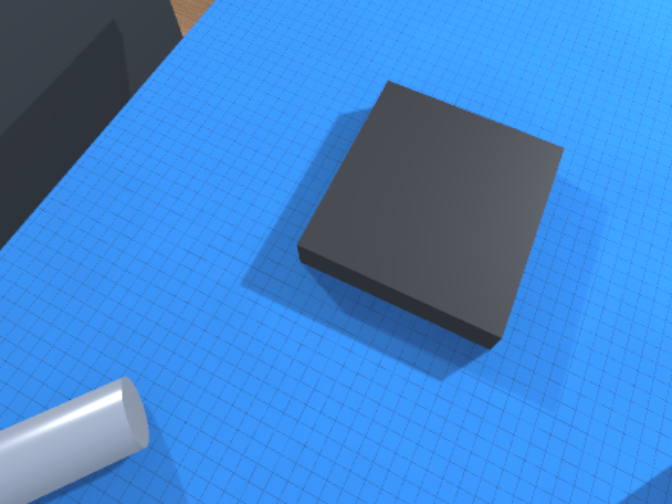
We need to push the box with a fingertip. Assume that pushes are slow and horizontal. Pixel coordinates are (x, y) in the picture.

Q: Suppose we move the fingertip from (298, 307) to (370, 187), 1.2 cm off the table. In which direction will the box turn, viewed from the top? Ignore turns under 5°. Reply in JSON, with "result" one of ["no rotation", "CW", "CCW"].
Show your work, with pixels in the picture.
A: In the picture, it goes mostly up.
The center of mass is at (434, 203).
The push's line passes left of the center of mass.
Pushing up, left of the center of mass, turns it clockwise.
Answer: {"result": "CW"}
